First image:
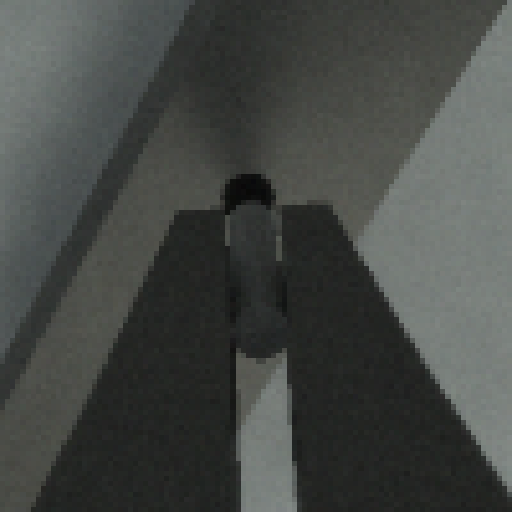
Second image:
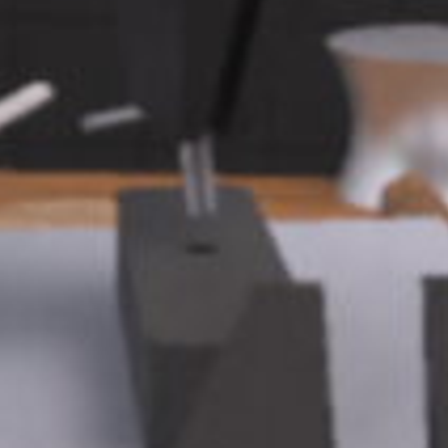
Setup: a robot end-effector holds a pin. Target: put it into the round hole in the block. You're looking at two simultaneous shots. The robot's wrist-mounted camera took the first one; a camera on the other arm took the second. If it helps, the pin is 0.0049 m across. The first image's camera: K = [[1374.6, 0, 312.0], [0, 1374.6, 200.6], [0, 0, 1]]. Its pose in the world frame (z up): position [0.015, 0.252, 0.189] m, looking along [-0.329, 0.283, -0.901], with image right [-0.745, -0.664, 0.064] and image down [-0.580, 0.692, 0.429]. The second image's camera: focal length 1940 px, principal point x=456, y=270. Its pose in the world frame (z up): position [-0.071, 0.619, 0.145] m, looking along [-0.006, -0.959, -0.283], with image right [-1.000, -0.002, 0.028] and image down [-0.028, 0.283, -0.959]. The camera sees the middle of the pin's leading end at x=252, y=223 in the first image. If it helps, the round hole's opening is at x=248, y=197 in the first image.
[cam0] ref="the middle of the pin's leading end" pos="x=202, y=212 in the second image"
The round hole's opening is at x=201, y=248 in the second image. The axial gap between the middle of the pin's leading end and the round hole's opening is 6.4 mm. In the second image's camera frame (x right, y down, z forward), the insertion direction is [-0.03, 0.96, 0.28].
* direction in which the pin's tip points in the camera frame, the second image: [0.08, 0.98, 0.16]
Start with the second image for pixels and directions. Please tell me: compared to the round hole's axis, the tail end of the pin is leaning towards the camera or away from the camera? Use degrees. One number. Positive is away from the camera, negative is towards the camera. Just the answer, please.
+8
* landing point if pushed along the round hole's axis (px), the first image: x=250, y=197
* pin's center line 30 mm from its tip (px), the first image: x=259, y=327
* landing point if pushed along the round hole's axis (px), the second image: x=202, y=248
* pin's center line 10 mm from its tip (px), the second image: x=196, y=154
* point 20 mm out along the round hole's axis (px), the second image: x=200, y=134
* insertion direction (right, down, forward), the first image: [-0.06, -0.43, 0.90]
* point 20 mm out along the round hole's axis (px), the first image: x=253, y=286
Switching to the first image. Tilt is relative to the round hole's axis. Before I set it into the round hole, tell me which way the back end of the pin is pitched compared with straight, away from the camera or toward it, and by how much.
Toward the camera by 9°
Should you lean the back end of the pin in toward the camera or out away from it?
away
